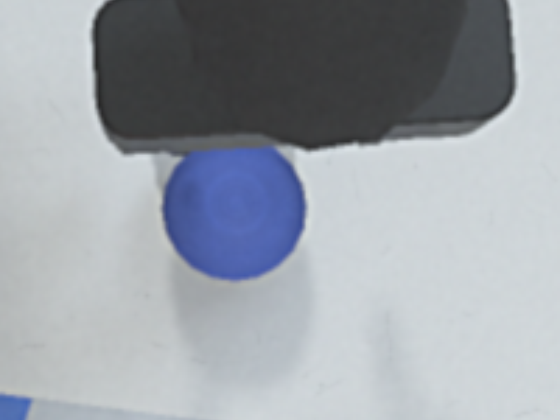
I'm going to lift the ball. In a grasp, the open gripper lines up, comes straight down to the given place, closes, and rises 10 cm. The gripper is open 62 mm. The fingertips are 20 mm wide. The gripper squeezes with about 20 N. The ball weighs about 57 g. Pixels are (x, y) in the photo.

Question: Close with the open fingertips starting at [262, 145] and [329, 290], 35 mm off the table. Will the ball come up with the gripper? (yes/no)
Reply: no
